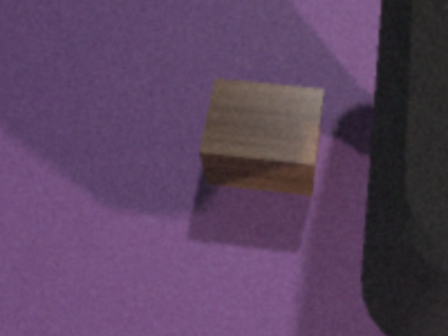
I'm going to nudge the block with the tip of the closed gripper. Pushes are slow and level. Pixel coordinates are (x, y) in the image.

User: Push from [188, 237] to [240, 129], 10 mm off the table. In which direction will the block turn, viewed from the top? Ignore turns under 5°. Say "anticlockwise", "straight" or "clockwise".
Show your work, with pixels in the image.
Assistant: In the image, it goes mostly up.
The center of mass is at [264, 137].
The push's line passes left of the center of mass.
Pushing up, left of the center of mass, turns it clockwise.
Answer: clockwise
